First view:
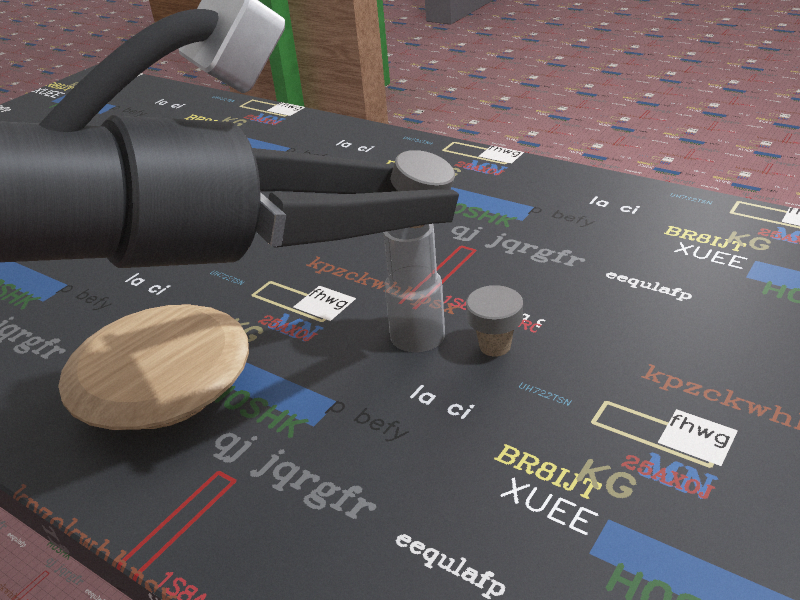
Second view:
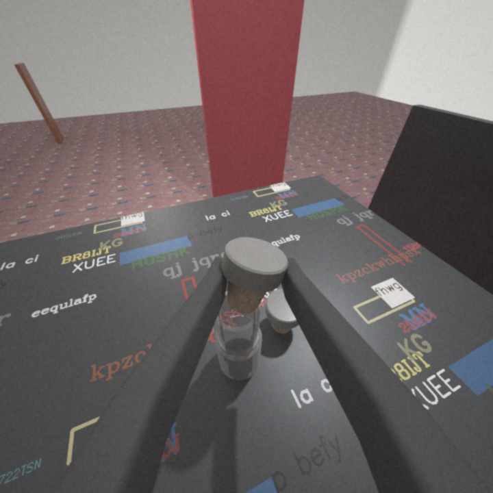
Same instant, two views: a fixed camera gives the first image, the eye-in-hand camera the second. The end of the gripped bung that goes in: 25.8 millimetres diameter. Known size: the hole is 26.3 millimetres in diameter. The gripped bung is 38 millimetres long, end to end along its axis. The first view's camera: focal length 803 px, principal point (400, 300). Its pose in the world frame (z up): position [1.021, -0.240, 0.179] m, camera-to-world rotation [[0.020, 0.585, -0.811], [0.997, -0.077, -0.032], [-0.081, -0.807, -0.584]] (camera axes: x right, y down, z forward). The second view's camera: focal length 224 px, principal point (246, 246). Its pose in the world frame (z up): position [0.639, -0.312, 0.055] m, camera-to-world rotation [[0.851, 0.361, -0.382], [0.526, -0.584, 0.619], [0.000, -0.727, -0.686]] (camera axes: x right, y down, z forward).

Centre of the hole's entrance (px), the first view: (408, 228)
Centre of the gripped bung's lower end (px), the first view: (409, 218)
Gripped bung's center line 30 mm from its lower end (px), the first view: (422, 177)
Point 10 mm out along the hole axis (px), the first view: (407, 214)
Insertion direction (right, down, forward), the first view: [0.08, 0.81, 0.58]
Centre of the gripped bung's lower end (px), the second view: (242, 301)
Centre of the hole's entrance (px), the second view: (236, 308)
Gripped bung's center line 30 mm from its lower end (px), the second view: (254, 263)
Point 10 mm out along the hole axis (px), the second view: (236, 300)
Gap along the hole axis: 9.1 mm
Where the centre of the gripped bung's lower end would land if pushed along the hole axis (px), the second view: (242, 309)
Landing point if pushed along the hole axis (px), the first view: (411, 230)

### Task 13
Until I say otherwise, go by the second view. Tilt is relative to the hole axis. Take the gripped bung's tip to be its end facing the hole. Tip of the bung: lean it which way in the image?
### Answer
Right

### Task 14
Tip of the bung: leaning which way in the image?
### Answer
Left

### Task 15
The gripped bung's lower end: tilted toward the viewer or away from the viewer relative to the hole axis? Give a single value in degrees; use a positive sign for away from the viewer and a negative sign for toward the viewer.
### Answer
-13

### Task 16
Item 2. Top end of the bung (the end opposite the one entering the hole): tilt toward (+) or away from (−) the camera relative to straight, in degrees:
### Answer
-13°

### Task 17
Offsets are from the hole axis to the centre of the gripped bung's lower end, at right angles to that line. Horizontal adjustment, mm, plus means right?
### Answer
-3.8 mm

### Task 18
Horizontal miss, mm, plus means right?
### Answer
3.8 mm
